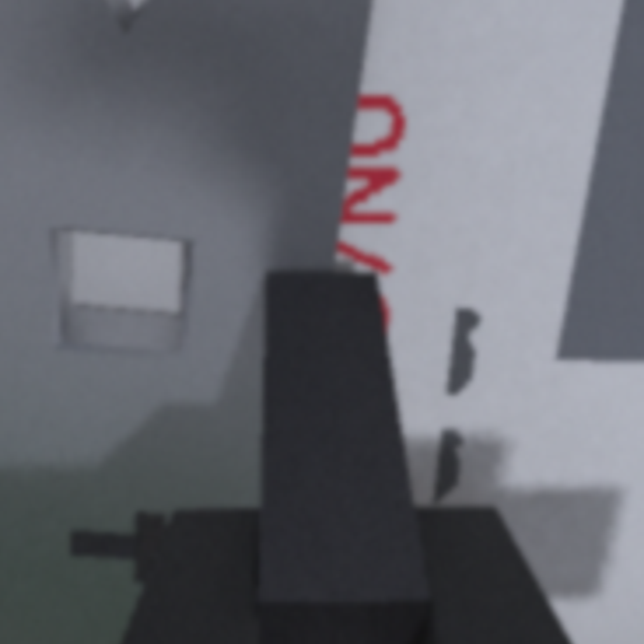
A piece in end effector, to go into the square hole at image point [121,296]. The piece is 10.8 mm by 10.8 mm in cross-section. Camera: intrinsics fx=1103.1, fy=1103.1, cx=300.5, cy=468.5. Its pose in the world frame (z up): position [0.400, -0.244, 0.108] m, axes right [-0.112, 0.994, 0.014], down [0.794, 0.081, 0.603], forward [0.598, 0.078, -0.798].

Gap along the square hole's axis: 2 mm

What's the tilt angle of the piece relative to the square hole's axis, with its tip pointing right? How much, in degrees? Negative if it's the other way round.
0

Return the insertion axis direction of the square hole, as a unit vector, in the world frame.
[0.00, 0.00, -1.00]

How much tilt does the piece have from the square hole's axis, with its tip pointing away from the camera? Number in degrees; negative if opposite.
1

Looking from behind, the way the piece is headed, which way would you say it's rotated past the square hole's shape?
Counterclockwise.

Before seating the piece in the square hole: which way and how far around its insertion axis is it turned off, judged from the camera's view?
counterclockwise 7°
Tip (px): (320, 321)
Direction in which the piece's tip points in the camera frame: [-0.02, -0.60, 0.80]
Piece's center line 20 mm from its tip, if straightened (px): (327, 438)
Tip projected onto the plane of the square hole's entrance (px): (320, 313)
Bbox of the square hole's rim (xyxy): [57, 232, 186, 355]

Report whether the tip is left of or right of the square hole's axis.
Right

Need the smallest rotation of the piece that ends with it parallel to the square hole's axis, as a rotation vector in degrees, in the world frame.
[0, 1, 0]
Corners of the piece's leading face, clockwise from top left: (265, 272), (377, 271), (373, 367), (267, 368)
